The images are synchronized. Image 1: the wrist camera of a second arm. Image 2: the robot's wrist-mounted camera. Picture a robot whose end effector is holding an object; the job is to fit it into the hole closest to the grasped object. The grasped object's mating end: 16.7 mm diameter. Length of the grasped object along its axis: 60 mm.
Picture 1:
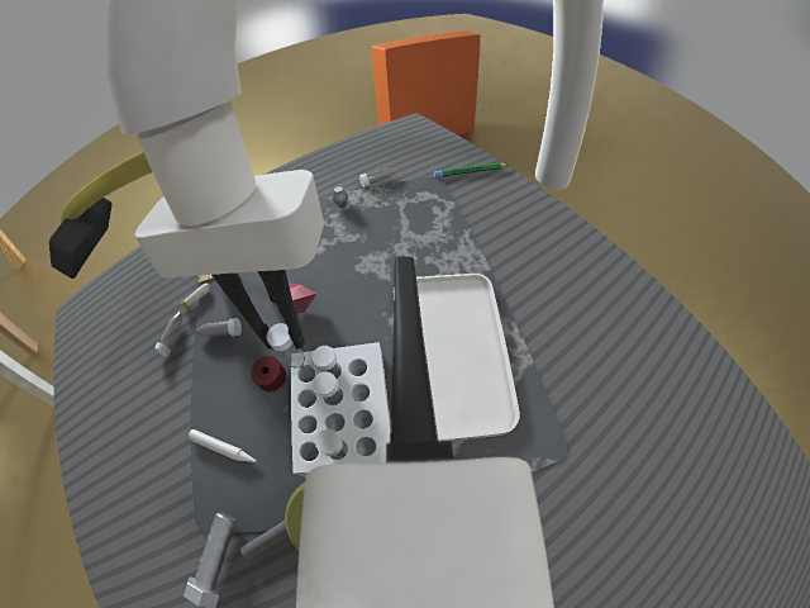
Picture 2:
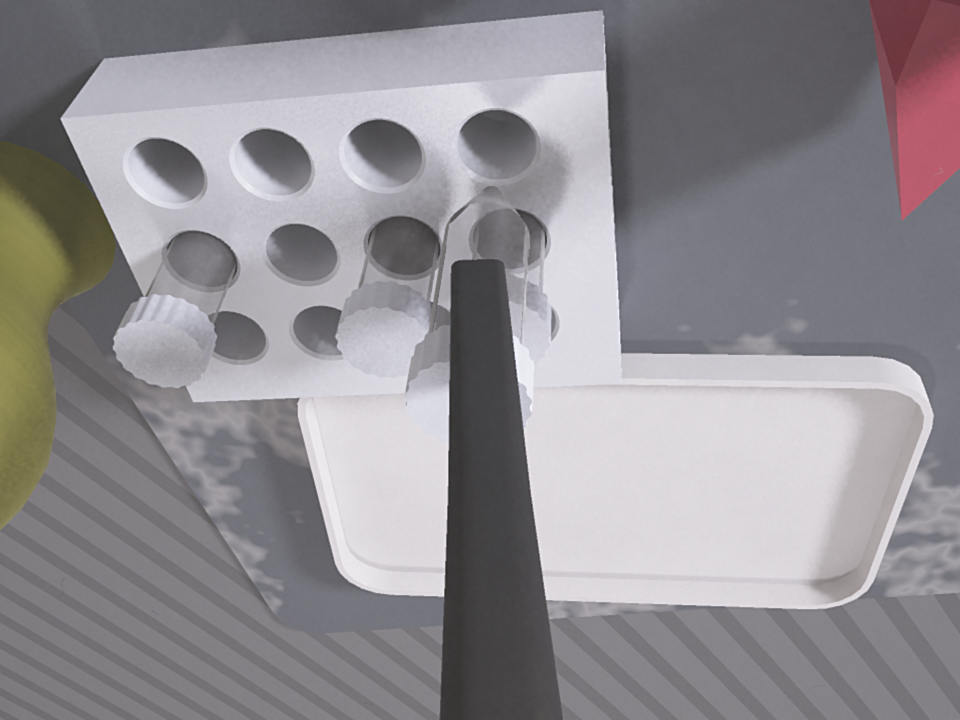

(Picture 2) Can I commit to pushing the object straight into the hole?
Yes. It's lined up and straight, so guide it straight in.
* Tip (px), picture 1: (301, 366)
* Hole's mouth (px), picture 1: (306, 373)
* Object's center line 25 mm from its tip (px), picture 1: (292, 354)
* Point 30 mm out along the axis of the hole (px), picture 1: (297, 360)
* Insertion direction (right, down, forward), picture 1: [0.04, 0.56, 0.83]
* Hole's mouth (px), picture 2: (496, 147)
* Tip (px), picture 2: (491, 194)
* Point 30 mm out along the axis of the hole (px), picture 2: (487, 229)
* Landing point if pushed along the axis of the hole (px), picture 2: (497, 147)
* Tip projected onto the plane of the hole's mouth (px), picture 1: (306, 373)
